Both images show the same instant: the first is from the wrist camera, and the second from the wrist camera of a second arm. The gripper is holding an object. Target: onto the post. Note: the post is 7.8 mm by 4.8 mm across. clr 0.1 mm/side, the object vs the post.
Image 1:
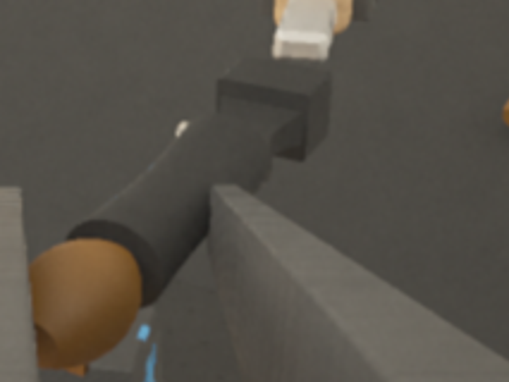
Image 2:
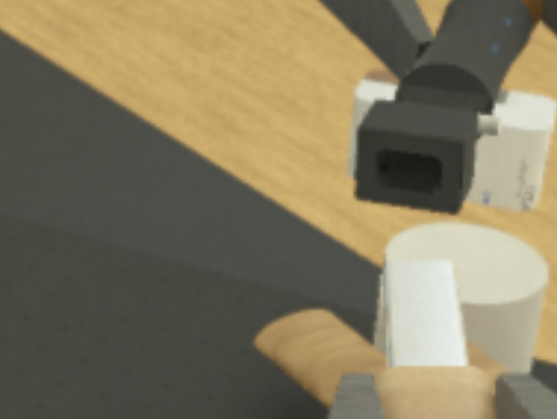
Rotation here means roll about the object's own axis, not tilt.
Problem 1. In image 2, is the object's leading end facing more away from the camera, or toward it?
toward
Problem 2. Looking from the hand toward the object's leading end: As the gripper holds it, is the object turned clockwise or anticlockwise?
anticlockwise
